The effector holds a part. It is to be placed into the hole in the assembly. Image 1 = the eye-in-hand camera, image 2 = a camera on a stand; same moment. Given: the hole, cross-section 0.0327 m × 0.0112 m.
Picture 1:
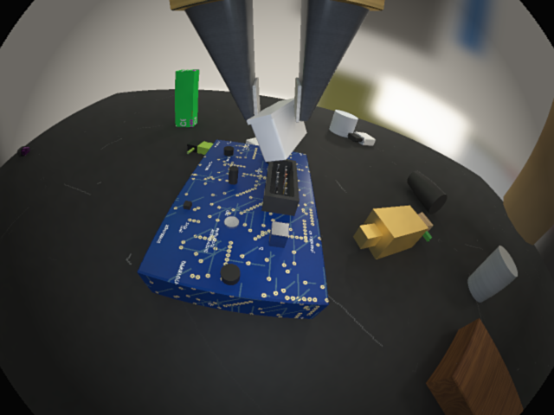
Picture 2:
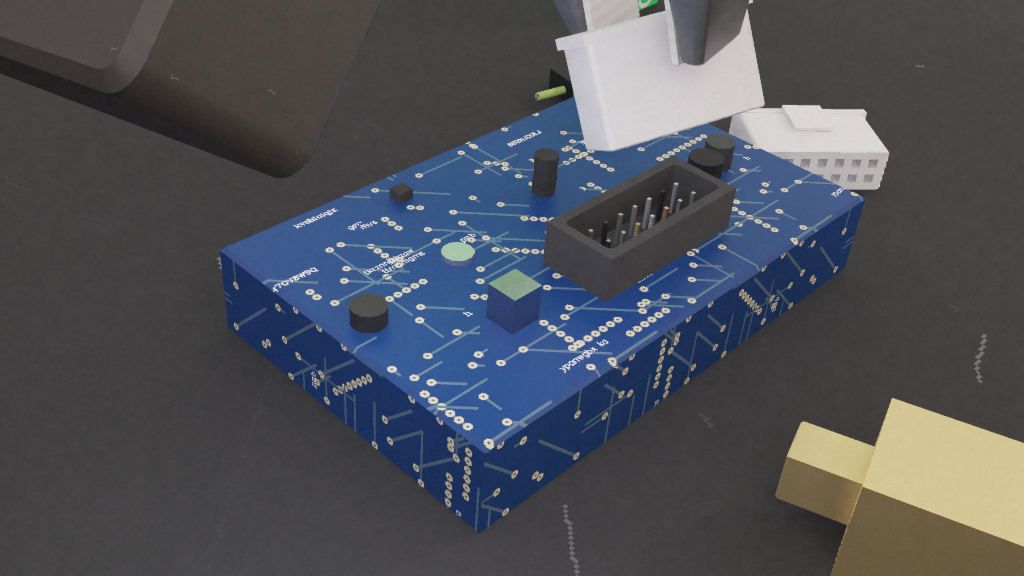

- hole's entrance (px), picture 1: (282, 175)
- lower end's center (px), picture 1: (288, 145)
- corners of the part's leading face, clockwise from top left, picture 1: (289, 135), (307, 132), (286, 160), (264, 162)
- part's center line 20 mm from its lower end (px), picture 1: (275, 107)
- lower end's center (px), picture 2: (676, 128)
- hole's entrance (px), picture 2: (644, 204)
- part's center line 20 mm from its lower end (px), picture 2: (653, 17)
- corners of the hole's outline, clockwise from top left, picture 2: (563, 222), (675, 163), (721, 186), (610, 250)
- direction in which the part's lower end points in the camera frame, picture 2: [0.23, 0.94, 0.23]
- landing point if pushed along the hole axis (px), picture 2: (664, 192)
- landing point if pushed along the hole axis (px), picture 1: (282, 169)
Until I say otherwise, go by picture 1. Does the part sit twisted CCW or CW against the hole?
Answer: It sits twisted 22° CW.
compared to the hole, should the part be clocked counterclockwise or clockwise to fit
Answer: counterclockwise
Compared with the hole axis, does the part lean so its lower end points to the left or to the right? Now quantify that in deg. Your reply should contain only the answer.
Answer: right, 29°
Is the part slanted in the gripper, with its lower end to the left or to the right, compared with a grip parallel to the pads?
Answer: right
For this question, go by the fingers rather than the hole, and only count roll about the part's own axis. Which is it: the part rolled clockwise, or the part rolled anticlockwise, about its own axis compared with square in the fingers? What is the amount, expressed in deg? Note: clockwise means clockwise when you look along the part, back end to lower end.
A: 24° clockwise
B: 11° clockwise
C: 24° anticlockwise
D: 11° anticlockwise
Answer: A
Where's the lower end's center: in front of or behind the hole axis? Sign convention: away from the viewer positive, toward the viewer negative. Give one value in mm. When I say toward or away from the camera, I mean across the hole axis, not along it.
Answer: 6
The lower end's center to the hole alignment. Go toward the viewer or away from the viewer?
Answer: toward
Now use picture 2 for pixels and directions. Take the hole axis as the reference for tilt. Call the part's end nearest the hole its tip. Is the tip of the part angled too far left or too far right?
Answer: Too far right
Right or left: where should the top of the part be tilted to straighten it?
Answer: right
